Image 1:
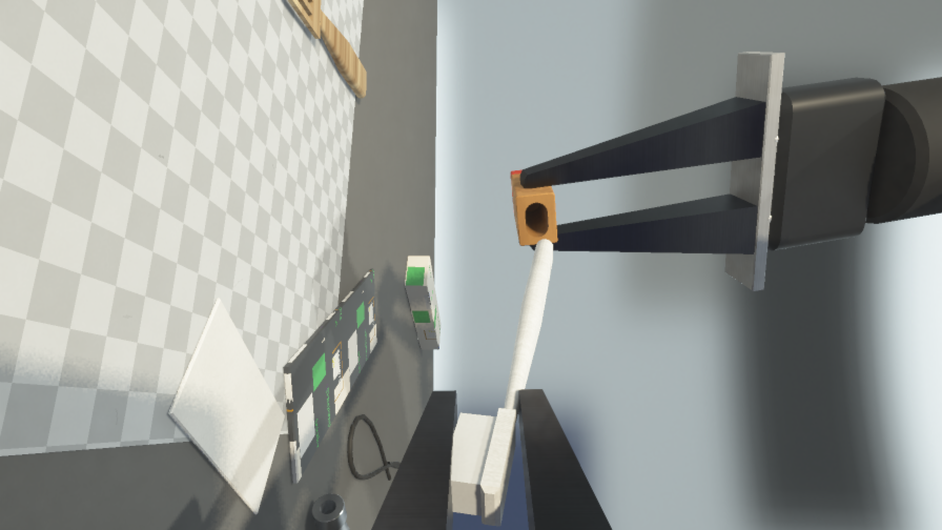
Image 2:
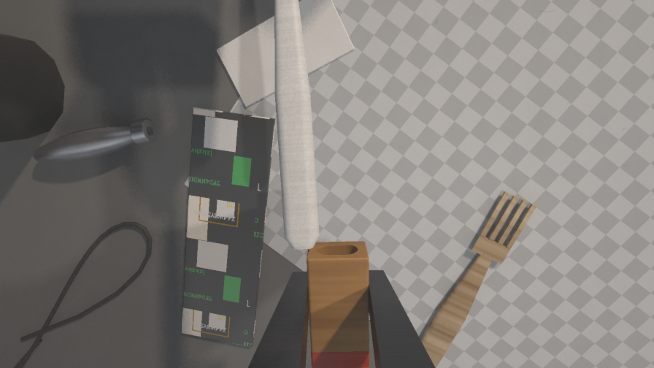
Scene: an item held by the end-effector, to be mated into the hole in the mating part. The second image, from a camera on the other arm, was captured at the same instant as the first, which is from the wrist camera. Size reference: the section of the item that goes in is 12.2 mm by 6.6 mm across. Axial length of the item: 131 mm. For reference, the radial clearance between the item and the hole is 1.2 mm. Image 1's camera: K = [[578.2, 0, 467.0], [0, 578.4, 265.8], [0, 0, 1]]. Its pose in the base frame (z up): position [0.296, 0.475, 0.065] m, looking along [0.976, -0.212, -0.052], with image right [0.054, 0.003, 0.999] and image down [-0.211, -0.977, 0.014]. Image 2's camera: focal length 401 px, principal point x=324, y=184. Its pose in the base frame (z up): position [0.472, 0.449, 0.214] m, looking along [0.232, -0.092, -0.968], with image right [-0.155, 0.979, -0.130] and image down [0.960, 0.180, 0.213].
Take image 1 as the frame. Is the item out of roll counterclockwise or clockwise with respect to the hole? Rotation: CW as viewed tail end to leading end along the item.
clockwise
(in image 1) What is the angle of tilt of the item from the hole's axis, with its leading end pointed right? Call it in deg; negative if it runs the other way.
+11
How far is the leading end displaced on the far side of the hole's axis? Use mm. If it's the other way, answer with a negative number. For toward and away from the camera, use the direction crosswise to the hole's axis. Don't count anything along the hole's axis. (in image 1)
+12
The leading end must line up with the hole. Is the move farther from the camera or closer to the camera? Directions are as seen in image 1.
closer
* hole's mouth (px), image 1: x=536, y=220
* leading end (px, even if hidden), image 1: x=545, y=249
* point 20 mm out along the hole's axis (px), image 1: x=541, y=237
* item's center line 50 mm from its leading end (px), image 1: x=532, y=311
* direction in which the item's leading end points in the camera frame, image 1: [0.20, -0.43, 0.88]
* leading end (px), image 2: x=302, y=247
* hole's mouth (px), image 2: x=337, y=249
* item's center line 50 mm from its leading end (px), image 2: x=293, y=103
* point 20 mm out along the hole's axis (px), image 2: x=335, y=195
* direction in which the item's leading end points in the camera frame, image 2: [0.06, 1.00, 0.05]
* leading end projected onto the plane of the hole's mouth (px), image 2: x=303, y=253
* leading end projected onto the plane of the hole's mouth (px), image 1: x=544, y=247
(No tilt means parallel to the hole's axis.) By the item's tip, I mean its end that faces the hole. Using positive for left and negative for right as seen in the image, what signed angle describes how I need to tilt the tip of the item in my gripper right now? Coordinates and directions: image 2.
2°
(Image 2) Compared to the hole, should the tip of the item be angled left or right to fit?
Left.
